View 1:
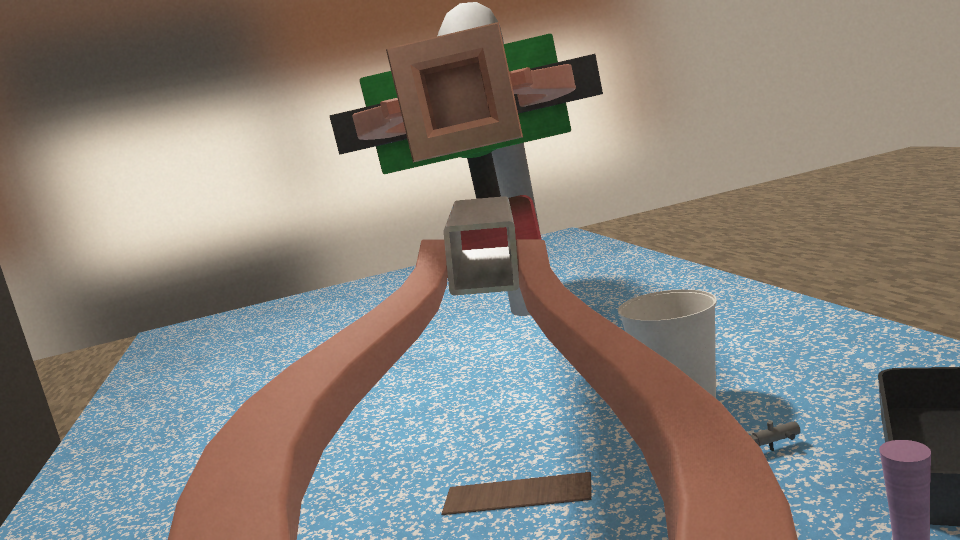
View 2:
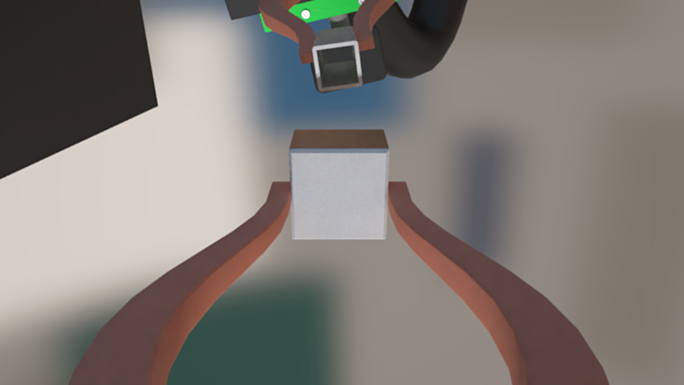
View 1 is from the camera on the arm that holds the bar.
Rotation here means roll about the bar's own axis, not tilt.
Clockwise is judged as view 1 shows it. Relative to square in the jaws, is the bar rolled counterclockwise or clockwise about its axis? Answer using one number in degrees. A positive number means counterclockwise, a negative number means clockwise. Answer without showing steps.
5.0

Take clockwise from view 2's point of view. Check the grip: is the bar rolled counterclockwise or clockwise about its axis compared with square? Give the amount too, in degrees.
clockwise, 5.0°

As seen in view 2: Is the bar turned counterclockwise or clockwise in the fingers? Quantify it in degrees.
clockwise, 5.0°

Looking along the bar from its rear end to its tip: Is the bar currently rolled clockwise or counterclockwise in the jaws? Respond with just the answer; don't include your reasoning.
counterclockwise
